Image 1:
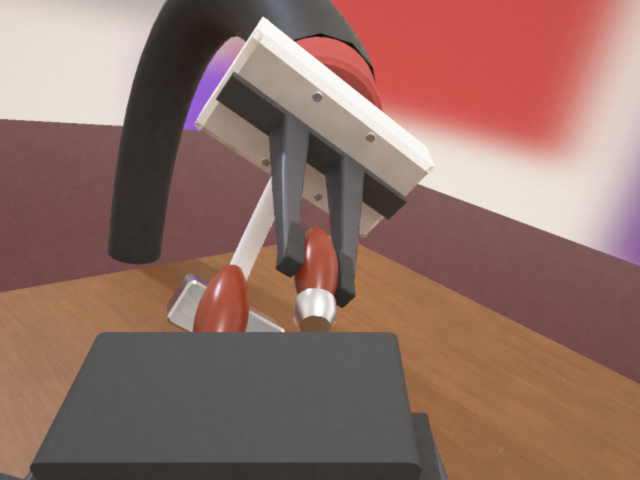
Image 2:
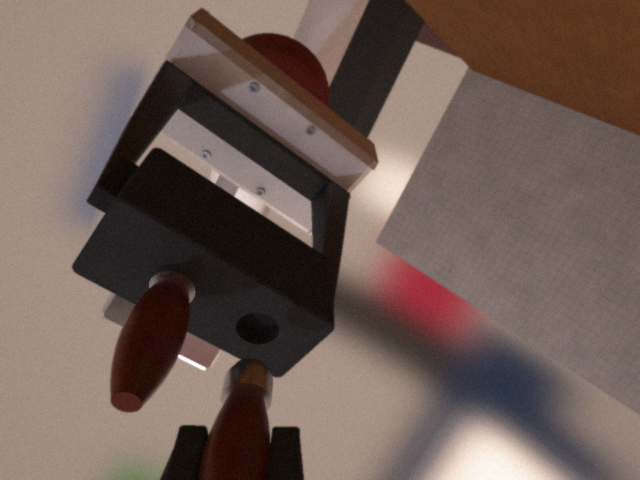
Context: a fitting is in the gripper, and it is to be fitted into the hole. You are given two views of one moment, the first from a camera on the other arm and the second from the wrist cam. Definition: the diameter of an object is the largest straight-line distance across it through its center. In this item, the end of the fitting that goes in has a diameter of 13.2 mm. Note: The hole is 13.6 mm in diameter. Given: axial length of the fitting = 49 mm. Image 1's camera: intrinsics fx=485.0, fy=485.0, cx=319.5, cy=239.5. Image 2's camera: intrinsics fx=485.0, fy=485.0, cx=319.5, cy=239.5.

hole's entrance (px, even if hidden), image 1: (319, 372)
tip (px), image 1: (315, 326)
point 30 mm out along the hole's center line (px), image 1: (319, 296)
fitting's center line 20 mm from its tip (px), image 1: (315, 283)
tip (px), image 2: (250, 370)
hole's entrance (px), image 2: (257, 328)
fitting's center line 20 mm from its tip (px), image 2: (240, 433)
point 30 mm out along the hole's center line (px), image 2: (244, 409)
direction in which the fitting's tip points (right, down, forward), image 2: [0.00, -0.55, 0.83]
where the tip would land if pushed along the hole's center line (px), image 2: (258, 322)
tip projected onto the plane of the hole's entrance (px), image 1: (314, 378)

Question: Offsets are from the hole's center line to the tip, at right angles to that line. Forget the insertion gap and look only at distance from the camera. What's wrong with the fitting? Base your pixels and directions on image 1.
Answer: Too far from the camera.

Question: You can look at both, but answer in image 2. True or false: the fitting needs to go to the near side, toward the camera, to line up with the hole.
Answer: False

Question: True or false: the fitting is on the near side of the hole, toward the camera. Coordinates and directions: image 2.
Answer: True
